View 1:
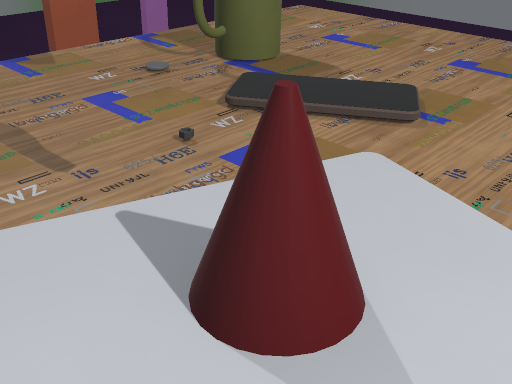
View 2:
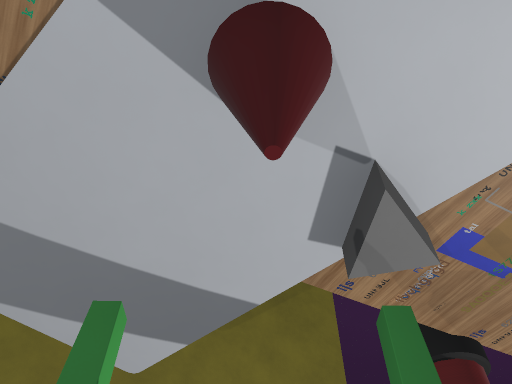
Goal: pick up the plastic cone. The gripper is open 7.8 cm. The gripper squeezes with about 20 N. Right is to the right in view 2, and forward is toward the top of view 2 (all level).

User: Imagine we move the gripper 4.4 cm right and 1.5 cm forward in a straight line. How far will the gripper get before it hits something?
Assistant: All the way
